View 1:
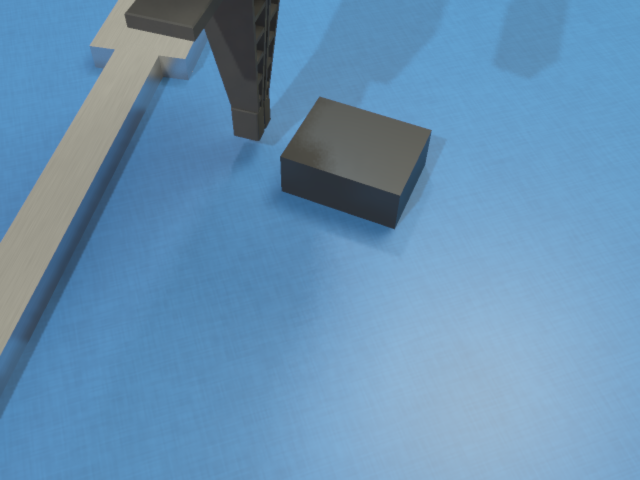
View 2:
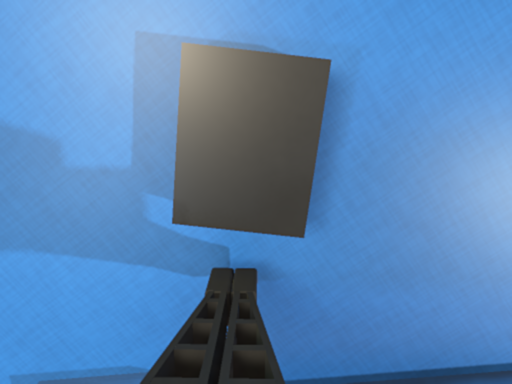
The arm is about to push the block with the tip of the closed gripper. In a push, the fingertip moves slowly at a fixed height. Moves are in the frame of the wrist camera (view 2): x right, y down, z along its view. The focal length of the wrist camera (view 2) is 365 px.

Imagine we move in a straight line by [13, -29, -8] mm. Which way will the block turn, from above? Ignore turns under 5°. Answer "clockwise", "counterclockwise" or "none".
counterclockwise
